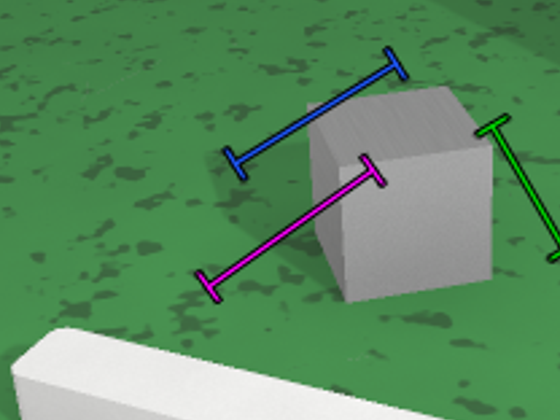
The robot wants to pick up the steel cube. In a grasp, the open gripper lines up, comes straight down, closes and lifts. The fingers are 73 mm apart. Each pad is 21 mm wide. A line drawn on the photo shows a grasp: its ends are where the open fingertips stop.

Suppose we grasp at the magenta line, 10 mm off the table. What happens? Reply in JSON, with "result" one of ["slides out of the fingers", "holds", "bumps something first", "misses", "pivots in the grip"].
{"result": "slides out of the fingers"}
